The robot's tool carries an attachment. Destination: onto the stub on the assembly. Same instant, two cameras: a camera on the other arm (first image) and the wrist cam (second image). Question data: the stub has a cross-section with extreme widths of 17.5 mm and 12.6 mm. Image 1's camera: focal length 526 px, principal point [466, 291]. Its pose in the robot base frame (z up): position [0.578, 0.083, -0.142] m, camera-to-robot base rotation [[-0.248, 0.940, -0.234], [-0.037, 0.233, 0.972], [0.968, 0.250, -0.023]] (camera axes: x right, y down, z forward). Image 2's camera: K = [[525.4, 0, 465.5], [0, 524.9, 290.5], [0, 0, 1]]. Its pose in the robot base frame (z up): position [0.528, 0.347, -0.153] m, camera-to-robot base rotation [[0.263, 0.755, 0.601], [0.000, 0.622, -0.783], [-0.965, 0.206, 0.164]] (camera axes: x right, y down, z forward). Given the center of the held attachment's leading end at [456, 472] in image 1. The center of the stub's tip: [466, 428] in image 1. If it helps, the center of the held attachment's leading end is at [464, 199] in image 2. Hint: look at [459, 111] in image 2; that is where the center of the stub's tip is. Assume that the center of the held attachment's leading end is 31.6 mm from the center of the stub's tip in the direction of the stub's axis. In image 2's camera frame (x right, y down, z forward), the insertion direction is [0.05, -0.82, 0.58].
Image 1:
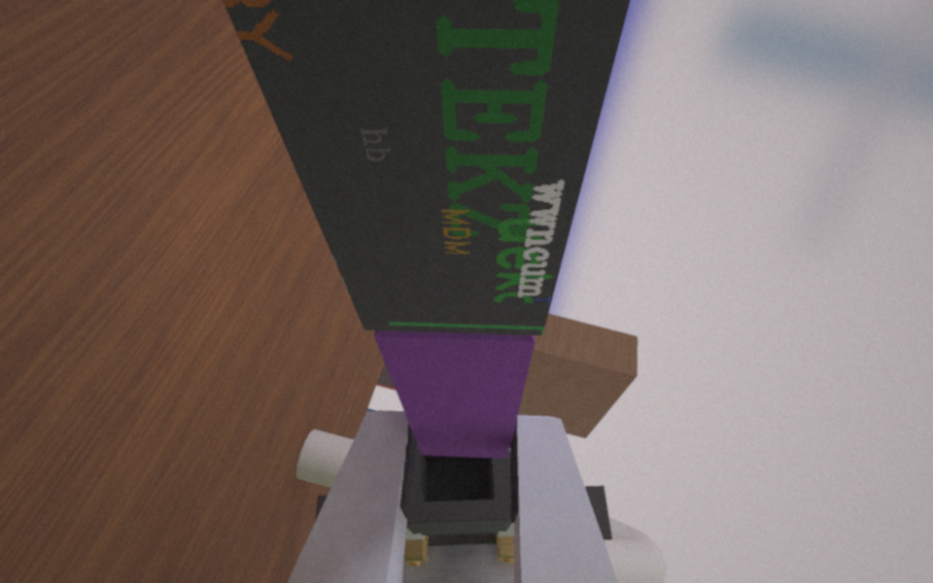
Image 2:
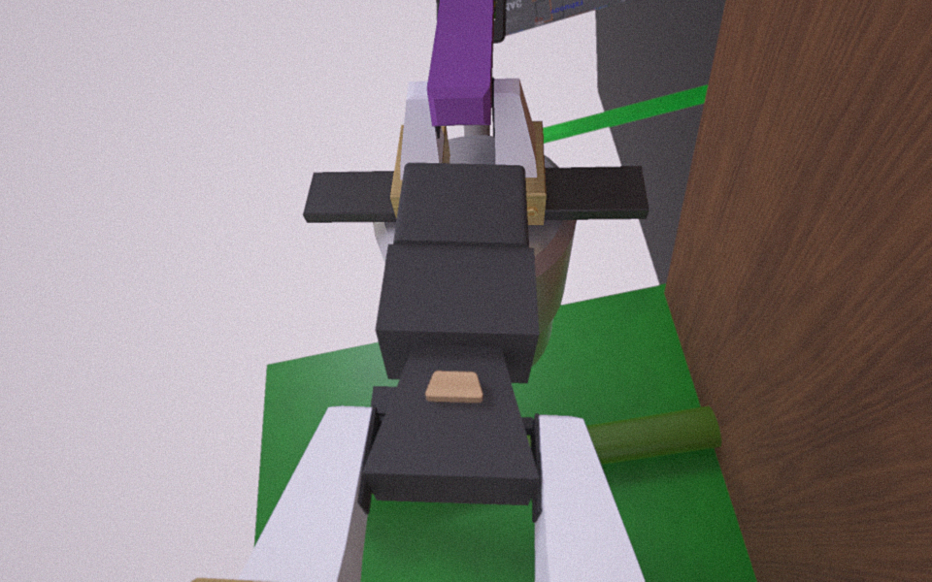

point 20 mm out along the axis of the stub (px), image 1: [467, 450]
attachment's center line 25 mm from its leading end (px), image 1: [458, 488]
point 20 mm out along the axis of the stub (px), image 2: [455, 158]
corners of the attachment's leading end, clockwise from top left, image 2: [403, 161], [526, 164], [517, 232], [411, 229]
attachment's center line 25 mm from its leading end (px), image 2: [461, 278]
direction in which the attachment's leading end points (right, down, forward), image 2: [0.03, -0.82, 0.58]
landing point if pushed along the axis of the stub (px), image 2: [469, 120]
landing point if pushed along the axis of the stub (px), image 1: [452, 443]
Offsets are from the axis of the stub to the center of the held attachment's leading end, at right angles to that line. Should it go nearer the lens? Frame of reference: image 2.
Yes
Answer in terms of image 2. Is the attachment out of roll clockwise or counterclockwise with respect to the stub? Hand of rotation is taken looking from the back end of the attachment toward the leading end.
clockwise
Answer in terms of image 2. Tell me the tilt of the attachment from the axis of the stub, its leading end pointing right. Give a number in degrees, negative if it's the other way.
-0.9
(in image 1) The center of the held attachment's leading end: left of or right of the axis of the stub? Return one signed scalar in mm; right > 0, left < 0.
-2.9
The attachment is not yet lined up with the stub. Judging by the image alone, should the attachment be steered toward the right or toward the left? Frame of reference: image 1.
Toward the right
